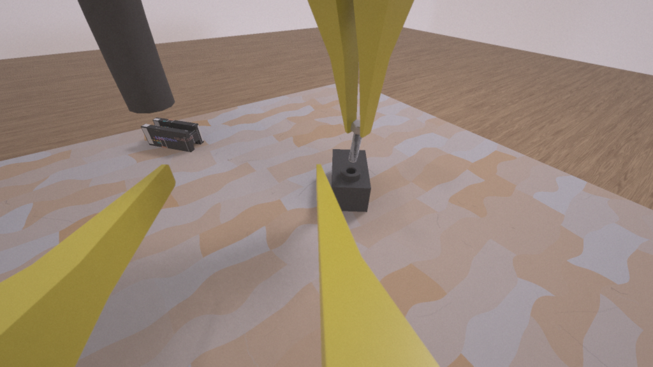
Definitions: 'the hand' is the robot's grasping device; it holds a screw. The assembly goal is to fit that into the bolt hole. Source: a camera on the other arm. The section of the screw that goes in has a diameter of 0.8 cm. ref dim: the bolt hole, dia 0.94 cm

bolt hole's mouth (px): (350,170)
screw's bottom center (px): (352,159)
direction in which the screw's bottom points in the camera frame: [-0.10, 0.71, 0.70]
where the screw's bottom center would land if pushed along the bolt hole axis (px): (351,169)
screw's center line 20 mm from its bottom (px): (356,142)
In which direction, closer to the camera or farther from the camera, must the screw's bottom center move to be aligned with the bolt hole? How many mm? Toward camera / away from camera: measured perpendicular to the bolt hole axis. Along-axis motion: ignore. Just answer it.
1.0 mm closer
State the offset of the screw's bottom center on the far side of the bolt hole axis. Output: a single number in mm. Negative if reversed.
1.0
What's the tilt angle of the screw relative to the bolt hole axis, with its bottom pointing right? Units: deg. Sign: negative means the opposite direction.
-5
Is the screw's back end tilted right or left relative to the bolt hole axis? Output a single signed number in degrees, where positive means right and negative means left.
5
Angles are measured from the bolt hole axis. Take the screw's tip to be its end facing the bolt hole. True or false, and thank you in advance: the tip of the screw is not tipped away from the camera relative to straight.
False
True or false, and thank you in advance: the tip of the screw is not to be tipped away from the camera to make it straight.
True
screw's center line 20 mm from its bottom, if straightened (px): (354,141)
